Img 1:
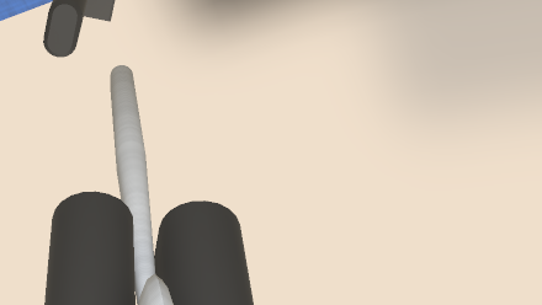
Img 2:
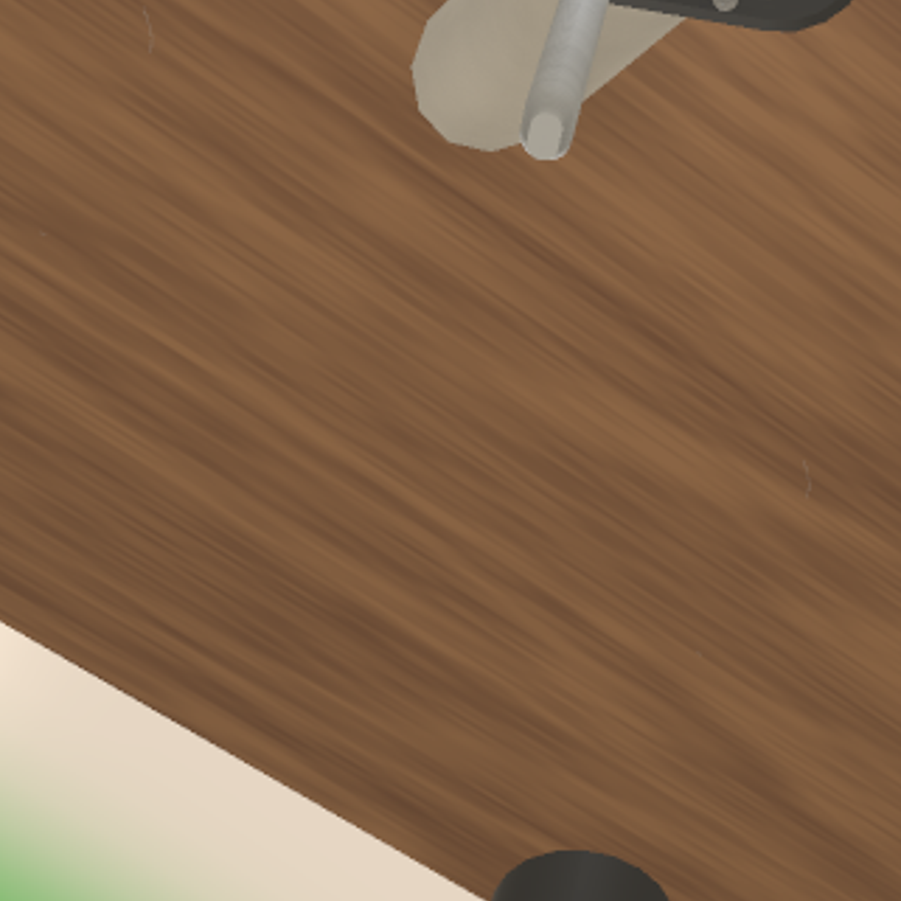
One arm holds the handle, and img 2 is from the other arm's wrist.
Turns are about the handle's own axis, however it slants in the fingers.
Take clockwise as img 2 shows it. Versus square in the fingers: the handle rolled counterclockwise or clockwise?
clockwise

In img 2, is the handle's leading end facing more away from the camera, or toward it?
toward

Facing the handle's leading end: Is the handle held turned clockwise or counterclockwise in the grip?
clockwise

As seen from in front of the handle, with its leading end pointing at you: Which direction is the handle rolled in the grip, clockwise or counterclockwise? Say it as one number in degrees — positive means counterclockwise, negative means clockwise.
-5.5
